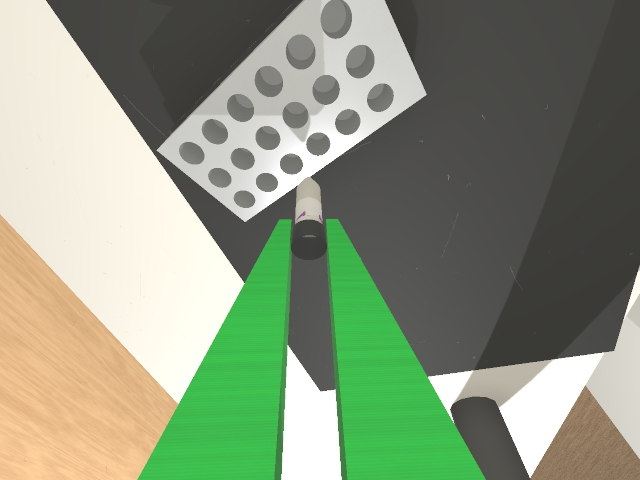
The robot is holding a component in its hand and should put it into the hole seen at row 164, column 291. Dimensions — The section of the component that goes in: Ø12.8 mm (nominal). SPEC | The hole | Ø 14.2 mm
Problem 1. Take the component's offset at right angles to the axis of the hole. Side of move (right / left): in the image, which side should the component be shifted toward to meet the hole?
Left
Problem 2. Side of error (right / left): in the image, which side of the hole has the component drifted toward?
Right
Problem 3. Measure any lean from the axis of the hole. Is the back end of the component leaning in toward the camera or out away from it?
away
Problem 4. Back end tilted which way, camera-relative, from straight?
Away from the camera.
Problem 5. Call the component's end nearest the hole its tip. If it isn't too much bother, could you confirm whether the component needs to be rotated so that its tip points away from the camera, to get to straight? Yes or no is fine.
Yes
